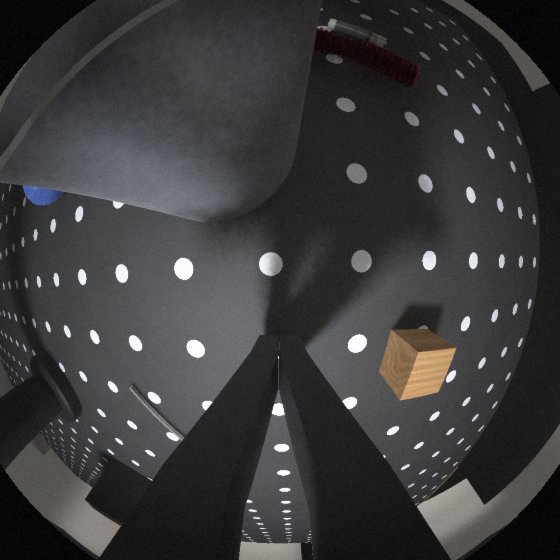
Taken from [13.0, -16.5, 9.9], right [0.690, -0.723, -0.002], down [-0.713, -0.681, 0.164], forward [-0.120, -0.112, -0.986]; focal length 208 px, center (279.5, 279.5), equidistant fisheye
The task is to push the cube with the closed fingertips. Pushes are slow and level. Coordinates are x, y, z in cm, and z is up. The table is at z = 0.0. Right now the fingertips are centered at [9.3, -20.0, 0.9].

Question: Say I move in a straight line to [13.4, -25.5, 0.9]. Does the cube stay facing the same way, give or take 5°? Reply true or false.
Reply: true

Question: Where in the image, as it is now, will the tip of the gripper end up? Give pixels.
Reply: [399, 357]

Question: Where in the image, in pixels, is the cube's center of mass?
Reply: [416, 361]

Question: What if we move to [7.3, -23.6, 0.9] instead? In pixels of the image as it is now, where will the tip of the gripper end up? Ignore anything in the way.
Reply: [300, 409]

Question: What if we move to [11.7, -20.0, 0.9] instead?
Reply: [315, 319]

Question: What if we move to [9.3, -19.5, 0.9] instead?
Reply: [270, 346]
